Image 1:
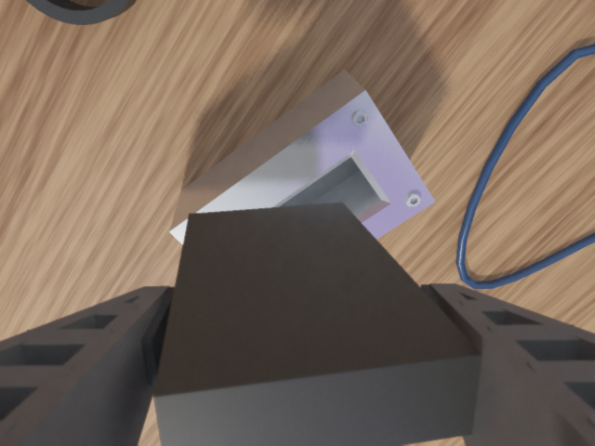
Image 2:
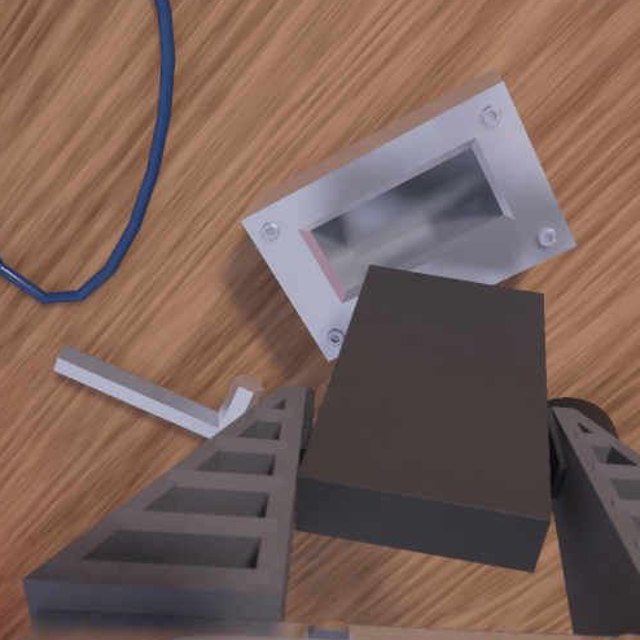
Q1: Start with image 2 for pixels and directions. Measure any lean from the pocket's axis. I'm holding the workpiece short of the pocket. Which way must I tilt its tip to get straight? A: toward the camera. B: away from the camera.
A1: B

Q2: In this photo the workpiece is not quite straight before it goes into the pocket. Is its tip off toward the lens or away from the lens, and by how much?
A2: Toward the lens, 9.7°

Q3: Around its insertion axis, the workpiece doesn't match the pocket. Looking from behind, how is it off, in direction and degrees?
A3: Clockwise by 35.2°

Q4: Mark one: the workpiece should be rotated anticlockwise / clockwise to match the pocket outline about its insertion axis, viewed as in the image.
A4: anticlockwise

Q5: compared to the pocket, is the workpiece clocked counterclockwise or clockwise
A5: clockwise

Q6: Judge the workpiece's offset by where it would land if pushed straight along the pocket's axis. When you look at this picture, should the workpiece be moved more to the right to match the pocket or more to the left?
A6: left

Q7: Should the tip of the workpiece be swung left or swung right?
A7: It should be swung left.

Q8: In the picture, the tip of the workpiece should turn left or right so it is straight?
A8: left

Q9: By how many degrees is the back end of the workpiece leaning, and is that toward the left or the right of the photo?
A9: 4.3°, toward the left.

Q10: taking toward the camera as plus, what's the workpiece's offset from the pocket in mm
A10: -11.2 mm

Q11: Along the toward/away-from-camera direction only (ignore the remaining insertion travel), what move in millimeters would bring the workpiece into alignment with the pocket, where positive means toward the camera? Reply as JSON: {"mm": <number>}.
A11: {"mm": 11.2}
